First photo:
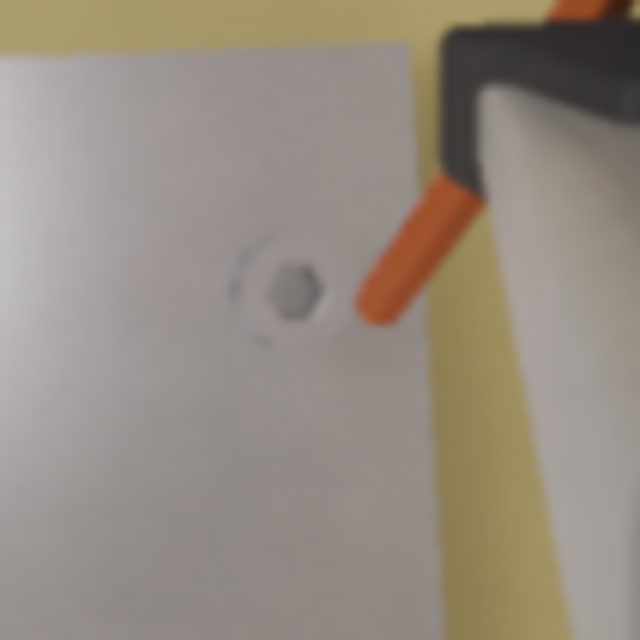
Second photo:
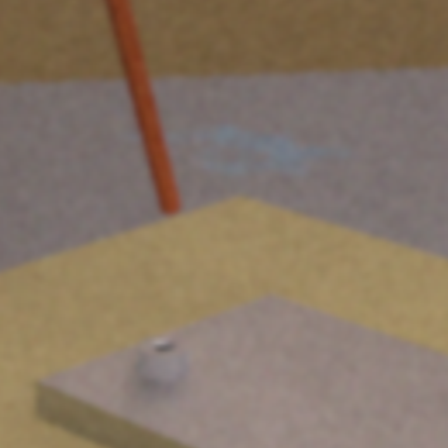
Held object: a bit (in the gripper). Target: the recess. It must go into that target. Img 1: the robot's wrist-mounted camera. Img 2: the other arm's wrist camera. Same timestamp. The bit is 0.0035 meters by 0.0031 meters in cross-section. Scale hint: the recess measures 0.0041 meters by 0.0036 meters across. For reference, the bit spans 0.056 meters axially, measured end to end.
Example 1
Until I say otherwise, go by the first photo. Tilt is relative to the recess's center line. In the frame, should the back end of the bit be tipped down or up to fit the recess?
down
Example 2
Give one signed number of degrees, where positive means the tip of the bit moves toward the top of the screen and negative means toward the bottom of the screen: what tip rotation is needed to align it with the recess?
21.1
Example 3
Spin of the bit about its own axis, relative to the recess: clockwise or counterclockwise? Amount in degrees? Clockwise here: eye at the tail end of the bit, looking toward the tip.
Hard to tell from this view: somewhere between 16.0° clockwise and 14.0° counterclockwise. A closer look or another angle would help.
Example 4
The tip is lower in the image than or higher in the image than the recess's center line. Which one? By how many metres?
Lower, 0.0001 m
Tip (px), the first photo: (378, 304)
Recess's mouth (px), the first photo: (299, 292)
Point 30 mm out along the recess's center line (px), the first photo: (409, 307)
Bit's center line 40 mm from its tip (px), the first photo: (567, 41)
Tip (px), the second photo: (171, 210)
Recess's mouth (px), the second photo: (164, 345)
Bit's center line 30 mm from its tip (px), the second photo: (127, 39)
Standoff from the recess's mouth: 0.0227 m
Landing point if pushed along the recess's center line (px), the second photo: (165, 345)
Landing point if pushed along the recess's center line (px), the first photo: (298, 293)
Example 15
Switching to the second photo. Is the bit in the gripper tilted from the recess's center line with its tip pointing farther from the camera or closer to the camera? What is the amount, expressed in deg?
Farther, 15.2°
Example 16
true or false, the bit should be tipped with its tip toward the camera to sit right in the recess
true
